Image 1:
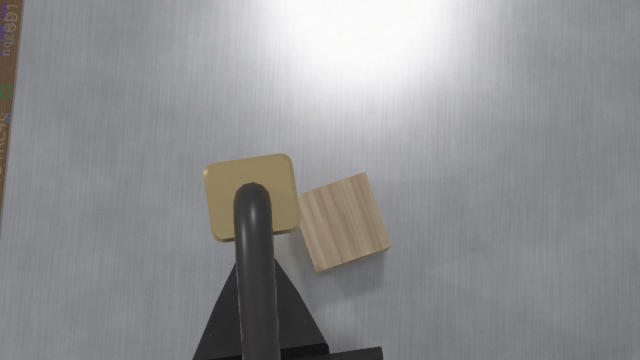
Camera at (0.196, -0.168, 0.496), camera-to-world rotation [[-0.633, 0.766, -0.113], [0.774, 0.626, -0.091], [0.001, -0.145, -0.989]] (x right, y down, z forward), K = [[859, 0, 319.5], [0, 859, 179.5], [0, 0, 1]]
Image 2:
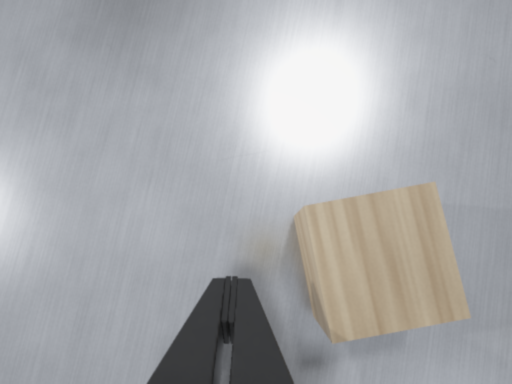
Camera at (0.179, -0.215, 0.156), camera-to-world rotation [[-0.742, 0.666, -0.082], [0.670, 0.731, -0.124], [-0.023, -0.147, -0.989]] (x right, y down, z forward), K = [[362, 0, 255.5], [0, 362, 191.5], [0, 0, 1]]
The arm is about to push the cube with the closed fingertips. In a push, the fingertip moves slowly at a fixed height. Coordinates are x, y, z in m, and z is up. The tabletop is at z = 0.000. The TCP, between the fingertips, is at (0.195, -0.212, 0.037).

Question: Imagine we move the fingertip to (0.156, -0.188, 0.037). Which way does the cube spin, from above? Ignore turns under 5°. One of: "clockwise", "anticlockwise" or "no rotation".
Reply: no rotation

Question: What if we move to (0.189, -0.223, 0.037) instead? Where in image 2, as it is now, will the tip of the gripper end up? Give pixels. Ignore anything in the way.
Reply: (225, 247)

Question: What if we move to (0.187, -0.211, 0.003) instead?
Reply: (257, 266)

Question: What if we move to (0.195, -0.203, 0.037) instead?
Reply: (252, 309)

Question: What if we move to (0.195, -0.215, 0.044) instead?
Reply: (223, 282)

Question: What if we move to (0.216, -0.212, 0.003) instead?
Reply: (201, 313)

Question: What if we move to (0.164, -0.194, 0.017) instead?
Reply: (331, 262)

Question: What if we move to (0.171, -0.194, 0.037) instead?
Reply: (328, 278)
